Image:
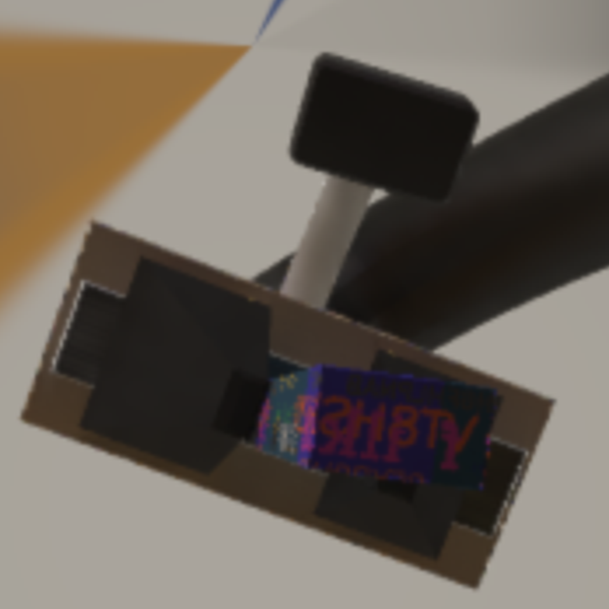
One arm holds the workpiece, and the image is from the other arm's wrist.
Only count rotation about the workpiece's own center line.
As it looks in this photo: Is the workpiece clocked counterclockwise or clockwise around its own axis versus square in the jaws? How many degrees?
13° counterclockwise
